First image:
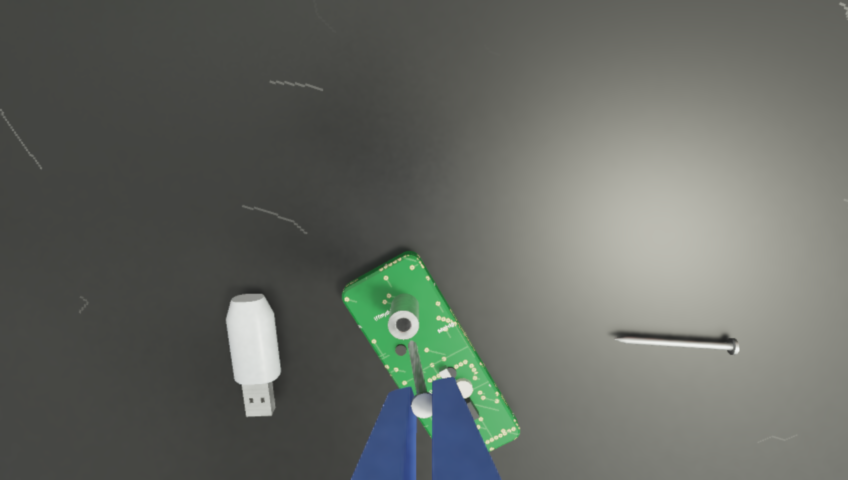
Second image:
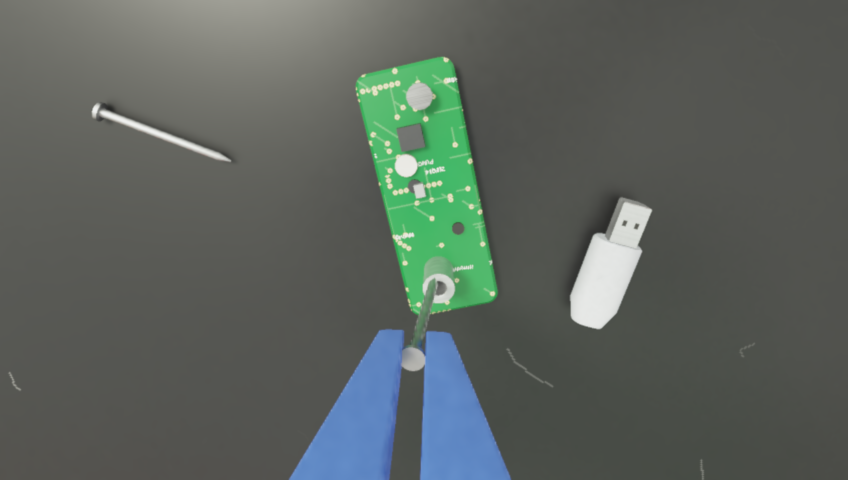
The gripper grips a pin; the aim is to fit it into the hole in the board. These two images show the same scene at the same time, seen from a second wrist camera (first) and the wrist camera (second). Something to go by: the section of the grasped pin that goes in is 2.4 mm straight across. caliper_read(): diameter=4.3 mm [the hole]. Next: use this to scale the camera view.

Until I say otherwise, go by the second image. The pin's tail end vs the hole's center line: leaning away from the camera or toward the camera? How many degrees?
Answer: Away, 3°
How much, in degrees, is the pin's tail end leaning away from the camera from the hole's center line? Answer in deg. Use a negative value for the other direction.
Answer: 3
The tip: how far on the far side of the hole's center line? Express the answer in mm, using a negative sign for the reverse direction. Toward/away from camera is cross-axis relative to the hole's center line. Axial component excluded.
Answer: -4
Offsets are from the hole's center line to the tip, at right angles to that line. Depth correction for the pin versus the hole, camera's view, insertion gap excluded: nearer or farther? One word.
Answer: farther
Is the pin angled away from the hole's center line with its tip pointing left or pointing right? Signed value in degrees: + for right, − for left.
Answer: 7
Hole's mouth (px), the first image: [403, 325]
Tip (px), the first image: [411, 340]
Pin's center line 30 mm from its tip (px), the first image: [421, 388]
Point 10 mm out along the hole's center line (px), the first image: [401, 340]
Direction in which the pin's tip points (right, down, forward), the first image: [-0.09, -0.17, 0.98]
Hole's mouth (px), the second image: [438, 288]
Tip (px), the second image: [434, 278]
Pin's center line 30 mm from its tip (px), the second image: [418, 337]
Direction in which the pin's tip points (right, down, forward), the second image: [0.14, -0.35, 0.93]
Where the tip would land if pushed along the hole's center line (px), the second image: [434, 274]
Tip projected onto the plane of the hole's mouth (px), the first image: [411, 337]
